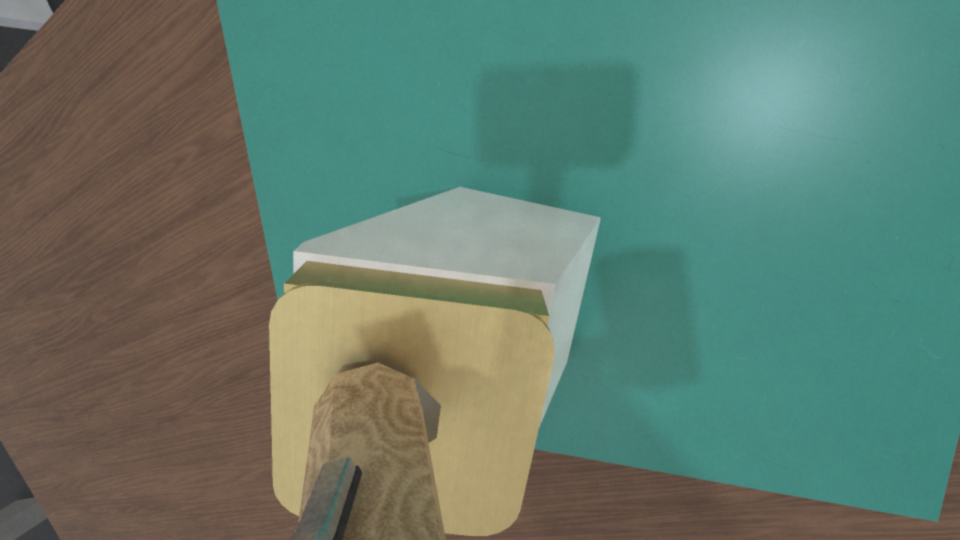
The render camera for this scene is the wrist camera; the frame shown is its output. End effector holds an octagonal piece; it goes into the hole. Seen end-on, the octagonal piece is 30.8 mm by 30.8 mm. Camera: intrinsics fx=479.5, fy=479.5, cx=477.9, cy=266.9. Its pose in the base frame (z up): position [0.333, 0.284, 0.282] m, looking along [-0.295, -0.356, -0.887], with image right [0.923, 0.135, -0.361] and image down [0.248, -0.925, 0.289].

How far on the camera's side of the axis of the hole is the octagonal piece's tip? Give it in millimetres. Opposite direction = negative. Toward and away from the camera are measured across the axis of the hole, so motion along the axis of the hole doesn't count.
4.5
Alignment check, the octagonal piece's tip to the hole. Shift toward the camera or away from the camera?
Away
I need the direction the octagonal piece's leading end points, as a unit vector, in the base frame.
[-0.56, 0.00, -0.83]
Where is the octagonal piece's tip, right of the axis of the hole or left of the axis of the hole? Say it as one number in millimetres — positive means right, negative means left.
-6.9
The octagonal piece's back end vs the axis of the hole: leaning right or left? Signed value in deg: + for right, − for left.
13
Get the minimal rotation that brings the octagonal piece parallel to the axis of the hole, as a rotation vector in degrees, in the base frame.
[0, -13, 0]
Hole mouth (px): (390, 416)
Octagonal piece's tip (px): (370, 408)
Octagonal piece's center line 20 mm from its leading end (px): (371, 454)
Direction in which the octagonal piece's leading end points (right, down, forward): [-0.22, -0.38, 0.90]
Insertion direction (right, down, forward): [0.00, -0.36, 0.93]
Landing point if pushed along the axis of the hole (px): (372, 400)
